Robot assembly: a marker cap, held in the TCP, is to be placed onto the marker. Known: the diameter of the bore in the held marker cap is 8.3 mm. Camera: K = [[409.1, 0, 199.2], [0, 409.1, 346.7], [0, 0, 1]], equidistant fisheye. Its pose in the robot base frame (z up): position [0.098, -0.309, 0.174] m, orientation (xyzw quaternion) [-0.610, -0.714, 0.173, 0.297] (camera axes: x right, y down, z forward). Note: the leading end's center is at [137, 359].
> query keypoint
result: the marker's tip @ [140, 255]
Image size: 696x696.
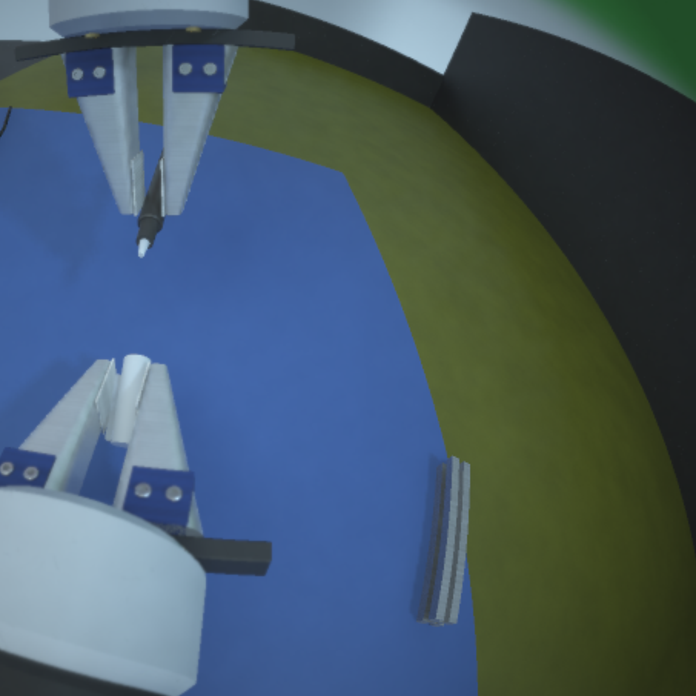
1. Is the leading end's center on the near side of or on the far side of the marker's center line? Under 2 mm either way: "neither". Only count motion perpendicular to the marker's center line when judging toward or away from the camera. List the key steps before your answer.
Leading end at [137, 359], marker at [140, 255]
Gap along the axis ≈ 25.8 mm
Pushed straight on, it lands at [149, 307]
Its miss has a component of 48.9 px to the far side
Scale that way ≈ 1.68 px/mm
Offset = 48.9 / 1.68 = 29.1 mm
Final answer: far side
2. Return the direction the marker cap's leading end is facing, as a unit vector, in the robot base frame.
[-0.97, -0.04, 0.25]
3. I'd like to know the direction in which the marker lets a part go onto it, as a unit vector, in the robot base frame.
[-0.99, 0.00, 0.10]
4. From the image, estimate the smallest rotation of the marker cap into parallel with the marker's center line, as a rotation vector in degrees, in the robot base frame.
[0, -9, -3]
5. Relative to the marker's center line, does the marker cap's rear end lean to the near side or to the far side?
far side
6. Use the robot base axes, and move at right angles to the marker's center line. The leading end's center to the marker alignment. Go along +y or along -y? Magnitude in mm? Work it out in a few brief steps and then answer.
Move right ≈ -8.2 mm, along [-0.01, 1.00, -0.06]
Move to the far side ≈ -29.1 mm, along [-0.10, -0.06, -0.99]
y: -8.2 × 1.0 + -29.1 × -0.06 = -6.5 mm
Final answer: -y, 6.5 mm
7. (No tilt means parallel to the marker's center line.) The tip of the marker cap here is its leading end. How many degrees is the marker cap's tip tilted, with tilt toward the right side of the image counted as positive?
-3°
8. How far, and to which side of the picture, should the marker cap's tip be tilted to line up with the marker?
3° to the right
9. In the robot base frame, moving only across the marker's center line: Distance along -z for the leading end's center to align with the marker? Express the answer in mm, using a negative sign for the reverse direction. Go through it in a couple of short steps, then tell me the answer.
Move right ≈ -8.2 mm, along [-0.01, 1.00, -0.06]
Move to the far side ≈ -29.1 mm, along [-0.10, -0.06, -0.99]
z: -8.2 × -0.06 + -29.1 × -0.99 = 29.3 mm
Final answer: -29.3
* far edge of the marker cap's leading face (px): [136, 364]
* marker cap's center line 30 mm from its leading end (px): [126, 435]
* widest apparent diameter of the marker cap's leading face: 28 px
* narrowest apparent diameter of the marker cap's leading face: 10 px
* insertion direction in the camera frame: [0.10, -0.83, 0.55]
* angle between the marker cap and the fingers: 28 degrees
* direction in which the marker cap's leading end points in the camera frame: [0.09, -0.91, 0.42]
